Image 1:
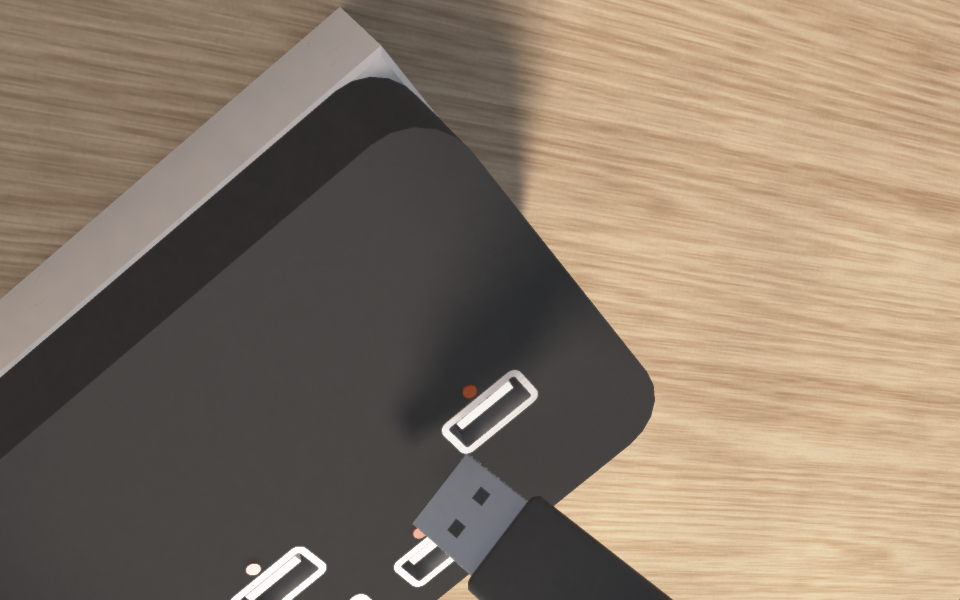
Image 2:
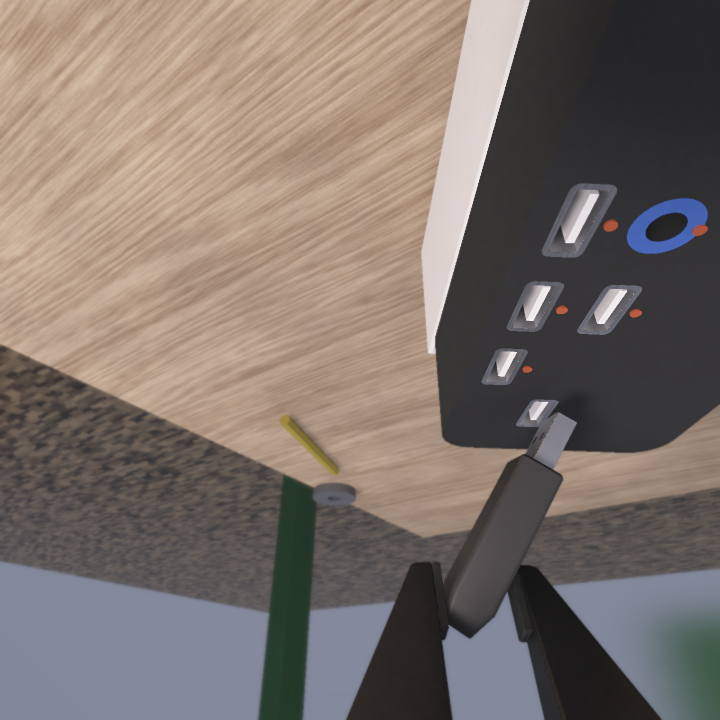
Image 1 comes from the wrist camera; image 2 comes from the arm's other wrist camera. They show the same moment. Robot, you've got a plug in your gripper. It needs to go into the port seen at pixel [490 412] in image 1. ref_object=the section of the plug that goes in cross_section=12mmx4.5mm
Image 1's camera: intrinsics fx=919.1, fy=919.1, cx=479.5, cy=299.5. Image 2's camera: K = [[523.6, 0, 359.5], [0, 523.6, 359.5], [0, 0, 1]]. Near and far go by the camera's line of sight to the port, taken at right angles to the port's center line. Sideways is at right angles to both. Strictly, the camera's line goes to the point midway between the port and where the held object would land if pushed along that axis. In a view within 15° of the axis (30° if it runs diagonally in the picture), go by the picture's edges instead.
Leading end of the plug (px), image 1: [444, 490]
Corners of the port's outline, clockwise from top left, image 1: [447, 429], [513, 375], [531, 395], [467, 448]
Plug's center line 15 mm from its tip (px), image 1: [526, 559]
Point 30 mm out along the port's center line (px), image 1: [563, 545]
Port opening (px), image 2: [536, 413]
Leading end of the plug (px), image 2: [558, 421]
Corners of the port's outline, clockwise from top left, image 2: [534, 401], [554, 402], [537, 425], [519, 424]
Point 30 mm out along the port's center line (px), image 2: [559, 536]
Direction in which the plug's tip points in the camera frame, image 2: [0.53, -0.81, 0.24]
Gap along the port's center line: 7.8 mm
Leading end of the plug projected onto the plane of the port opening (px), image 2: [552, 391]
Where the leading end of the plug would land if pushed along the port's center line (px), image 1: [431, 459]

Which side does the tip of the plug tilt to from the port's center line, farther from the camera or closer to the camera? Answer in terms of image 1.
Closer

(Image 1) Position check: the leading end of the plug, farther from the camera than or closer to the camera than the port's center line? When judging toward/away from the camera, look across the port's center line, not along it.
Farther

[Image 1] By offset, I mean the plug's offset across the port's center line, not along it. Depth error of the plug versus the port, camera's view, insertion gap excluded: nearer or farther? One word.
farther

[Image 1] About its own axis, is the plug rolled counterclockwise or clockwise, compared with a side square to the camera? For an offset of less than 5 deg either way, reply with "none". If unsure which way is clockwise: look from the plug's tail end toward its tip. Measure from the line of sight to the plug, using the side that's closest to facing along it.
none

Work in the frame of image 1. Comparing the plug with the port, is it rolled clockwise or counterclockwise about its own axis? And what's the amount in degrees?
0 deg

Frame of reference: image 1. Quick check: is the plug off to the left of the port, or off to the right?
It's off to the left.

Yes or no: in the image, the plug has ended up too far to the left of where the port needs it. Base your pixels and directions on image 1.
Yes
